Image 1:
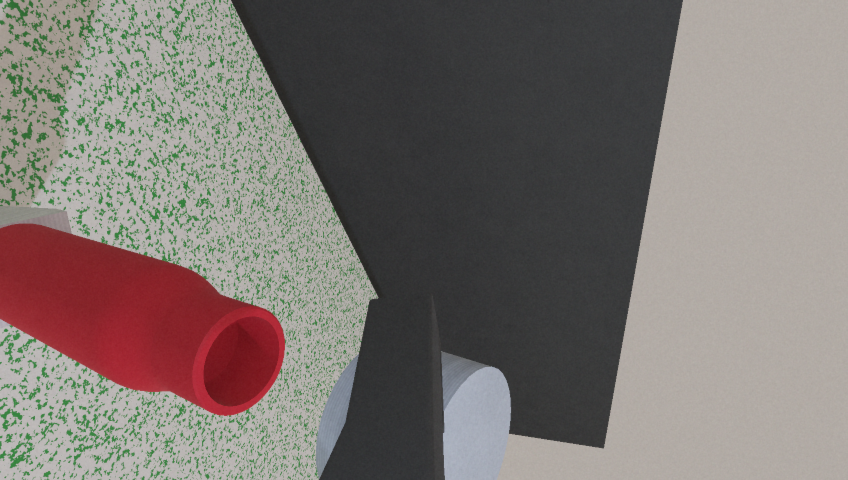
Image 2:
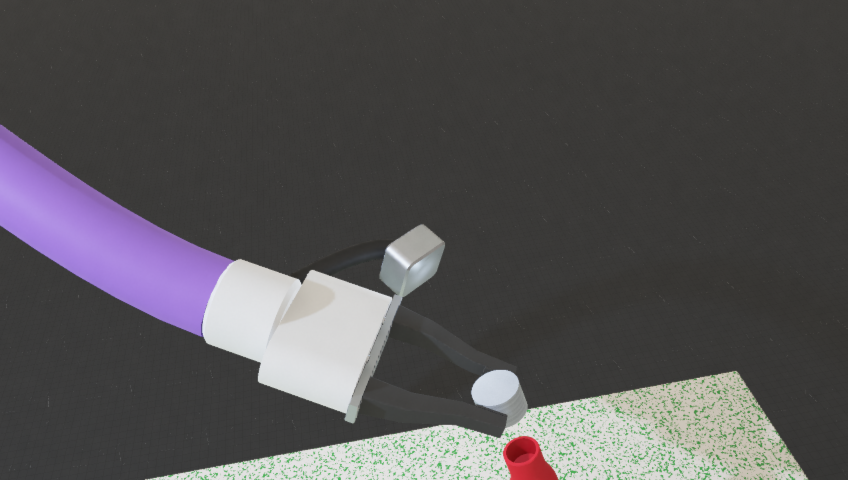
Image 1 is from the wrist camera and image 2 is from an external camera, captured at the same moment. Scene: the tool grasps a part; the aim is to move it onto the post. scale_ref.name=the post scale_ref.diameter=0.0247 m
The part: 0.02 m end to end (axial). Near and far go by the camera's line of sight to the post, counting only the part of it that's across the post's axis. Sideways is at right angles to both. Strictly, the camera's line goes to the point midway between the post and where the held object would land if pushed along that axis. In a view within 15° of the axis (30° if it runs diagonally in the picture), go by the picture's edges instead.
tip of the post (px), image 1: [243, 361]
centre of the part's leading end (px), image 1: [373, 417]
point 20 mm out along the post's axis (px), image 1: [307, 387]
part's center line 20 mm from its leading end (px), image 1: [467, 456]
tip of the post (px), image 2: [520, 450]
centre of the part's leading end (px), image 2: [504, 410]
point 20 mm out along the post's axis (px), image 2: [512, 429]
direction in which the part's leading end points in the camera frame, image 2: [0.33, 0.80, 0.50]
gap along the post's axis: 37.9 mm
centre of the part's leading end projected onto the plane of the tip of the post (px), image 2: [520, 450]
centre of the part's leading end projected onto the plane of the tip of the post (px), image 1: [242, 362]
